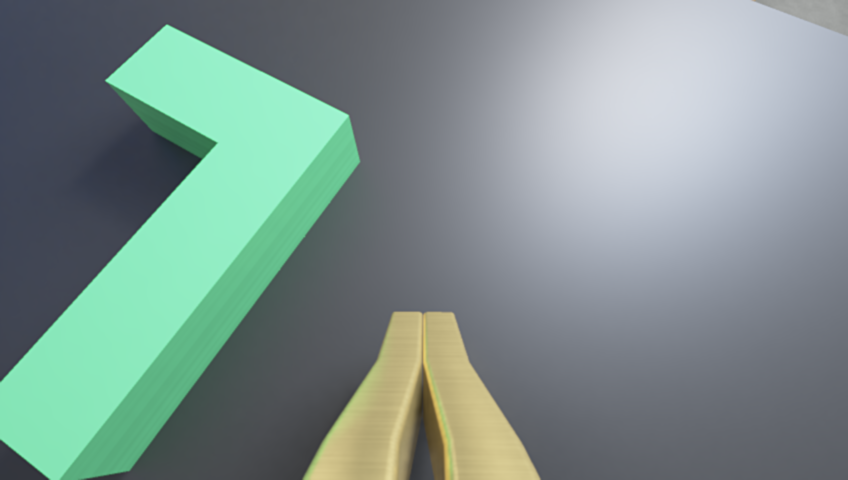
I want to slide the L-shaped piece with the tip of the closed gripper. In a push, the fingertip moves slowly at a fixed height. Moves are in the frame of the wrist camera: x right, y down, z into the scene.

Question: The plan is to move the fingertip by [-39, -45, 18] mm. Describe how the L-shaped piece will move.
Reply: It slides, and turns counterclockwise by about 20° (seen from above).
